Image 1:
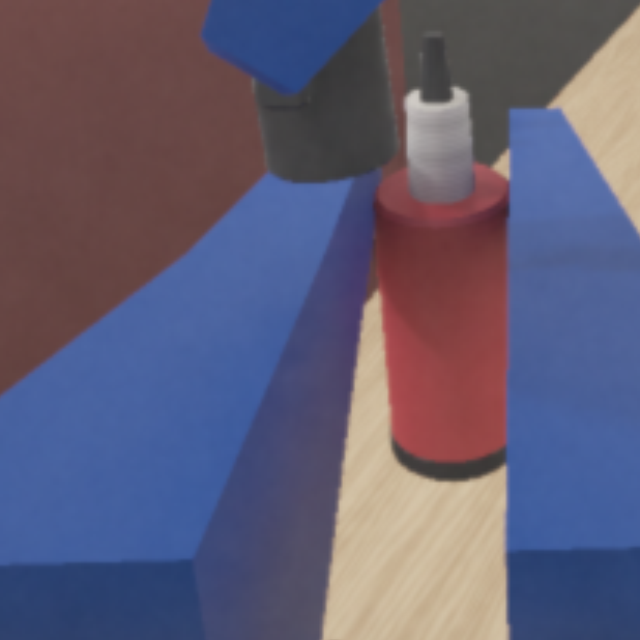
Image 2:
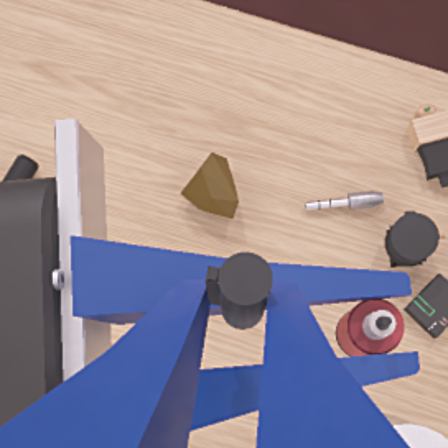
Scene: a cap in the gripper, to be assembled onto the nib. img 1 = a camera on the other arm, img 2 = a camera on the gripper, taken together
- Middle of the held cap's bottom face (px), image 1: (334, 159)
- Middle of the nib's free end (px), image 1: (433, 34)
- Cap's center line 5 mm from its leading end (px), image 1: (324, 96)
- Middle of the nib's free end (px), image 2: (387, 320)
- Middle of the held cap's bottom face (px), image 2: (242, 308)
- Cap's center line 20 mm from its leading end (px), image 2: (244, 291)
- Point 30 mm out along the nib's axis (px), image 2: (414, 308)
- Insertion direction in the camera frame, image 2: [-0.02, 0.16, 0.99]
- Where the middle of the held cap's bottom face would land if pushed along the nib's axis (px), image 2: (243, 309)
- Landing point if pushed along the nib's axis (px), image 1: (336, 183)

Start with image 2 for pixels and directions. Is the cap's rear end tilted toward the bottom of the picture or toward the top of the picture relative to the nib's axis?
Up

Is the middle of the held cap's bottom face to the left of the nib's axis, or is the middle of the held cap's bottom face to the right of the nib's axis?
Left

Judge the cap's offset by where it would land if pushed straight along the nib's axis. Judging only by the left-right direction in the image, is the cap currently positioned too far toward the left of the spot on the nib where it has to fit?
Yes

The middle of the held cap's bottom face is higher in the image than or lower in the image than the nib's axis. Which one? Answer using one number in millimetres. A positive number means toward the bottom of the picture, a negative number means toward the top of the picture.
-2.7

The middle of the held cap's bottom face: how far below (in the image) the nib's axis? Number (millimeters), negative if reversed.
-2.7

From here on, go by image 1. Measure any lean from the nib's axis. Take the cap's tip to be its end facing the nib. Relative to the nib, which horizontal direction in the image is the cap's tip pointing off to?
Right

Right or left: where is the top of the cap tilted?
left

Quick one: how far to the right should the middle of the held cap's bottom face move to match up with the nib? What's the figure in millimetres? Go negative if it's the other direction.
+9.2

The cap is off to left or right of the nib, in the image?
Left
